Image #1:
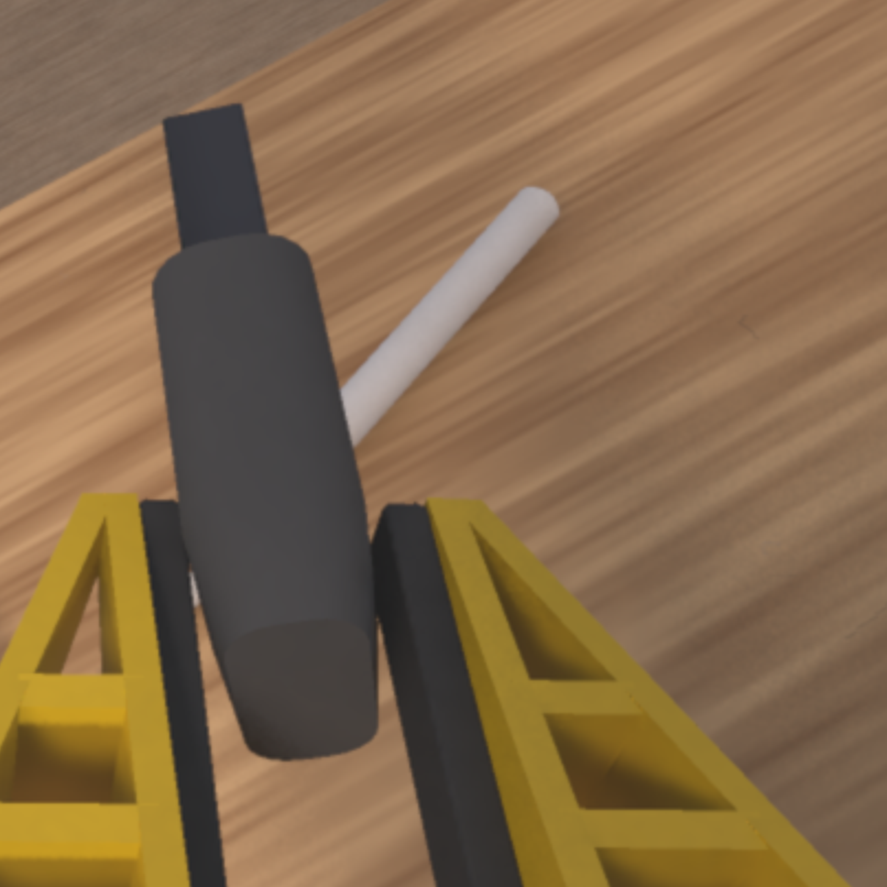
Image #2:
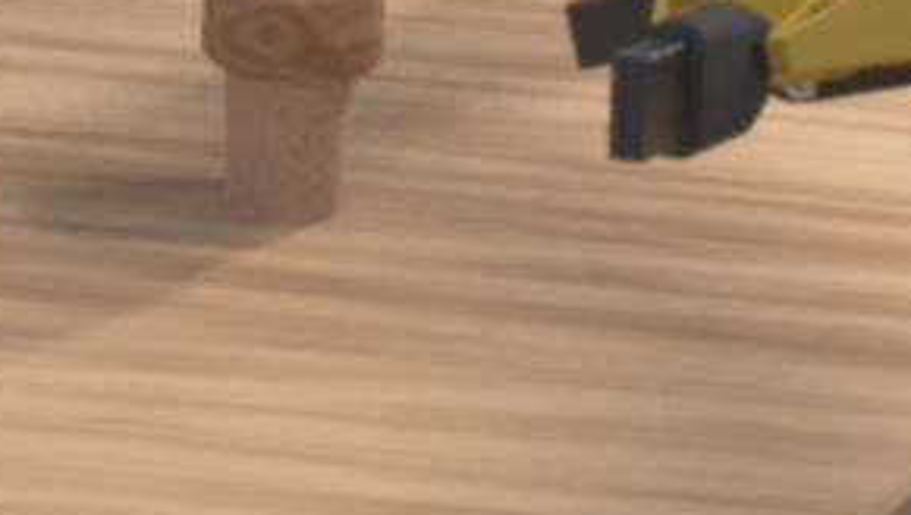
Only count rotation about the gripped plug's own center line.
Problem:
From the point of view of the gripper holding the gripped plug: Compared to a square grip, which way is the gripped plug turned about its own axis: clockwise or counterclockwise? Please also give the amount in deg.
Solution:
Counterclockwise, 16°
